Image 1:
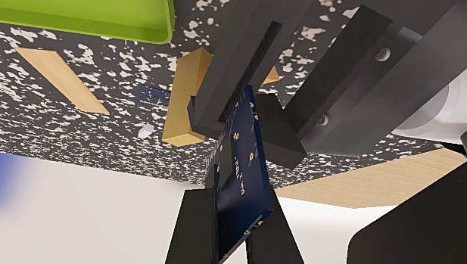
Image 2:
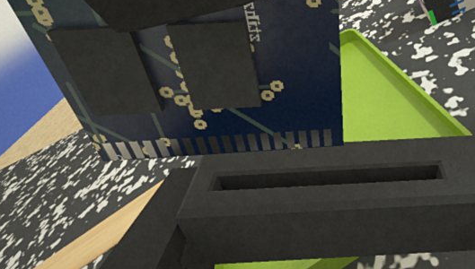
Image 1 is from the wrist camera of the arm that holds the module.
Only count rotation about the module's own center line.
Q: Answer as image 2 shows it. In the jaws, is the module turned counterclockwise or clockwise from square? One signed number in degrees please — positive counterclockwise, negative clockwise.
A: -24
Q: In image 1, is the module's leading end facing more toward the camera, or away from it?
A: away
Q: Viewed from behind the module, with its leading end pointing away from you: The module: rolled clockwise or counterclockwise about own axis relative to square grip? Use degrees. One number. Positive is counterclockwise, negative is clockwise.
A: -24
